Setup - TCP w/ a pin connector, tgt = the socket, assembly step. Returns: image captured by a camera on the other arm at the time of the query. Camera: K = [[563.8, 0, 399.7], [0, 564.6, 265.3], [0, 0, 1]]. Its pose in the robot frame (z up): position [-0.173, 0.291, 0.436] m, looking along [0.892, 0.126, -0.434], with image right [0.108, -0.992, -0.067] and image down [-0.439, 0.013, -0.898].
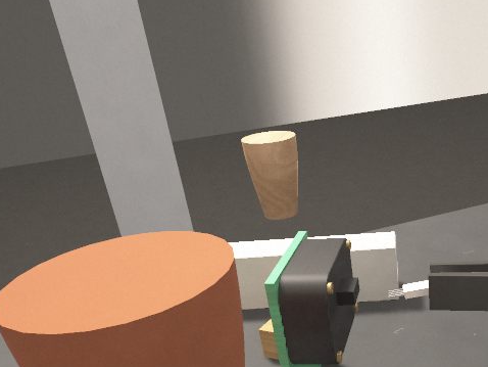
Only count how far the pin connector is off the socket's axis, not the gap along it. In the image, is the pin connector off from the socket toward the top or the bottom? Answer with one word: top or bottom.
bottom
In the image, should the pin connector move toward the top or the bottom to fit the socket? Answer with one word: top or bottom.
top
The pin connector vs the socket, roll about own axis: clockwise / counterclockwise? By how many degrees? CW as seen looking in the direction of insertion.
Hard to tell from this view: probably between 19 degrees clockwise and 9 degrees counterclockwise. A closer look or another angle would help.
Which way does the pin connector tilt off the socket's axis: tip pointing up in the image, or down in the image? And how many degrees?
10 degrees down
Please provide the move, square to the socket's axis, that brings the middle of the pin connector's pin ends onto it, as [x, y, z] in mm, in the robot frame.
[0.0, 0.0, 2.2]
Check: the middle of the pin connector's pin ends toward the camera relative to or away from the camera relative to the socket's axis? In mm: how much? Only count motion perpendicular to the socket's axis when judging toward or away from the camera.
Unclear from this view: probably between 4.0 mm toward and 8.0 mm away. A closer look or another angle would help.
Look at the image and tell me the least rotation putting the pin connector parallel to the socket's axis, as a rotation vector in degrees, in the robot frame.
[6, 0, -9]
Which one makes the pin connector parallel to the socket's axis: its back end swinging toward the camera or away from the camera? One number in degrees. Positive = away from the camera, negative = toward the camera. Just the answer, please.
-5
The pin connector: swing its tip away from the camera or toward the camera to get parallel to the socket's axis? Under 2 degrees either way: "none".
Away
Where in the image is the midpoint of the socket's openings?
(356, 291)
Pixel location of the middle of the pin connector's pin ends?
(388, 294)
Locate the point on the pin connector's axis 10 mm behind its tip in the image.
(408, 290)
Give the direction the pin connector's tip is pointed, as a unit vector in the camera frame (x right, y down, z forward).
[-0.98, 0.18, 0.01]
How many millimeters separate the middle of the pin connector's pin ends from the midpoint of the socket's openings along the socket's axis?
15.6 mm
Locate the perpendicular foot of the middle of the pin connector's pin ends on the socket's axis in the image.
(388, 290)
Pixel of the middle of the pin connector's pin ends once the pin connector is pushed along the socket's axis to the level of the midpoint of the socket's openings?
(357, 295)
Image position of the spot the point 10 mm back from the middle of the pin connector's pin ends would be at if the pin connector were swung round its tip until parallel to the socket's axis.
(408, 294)
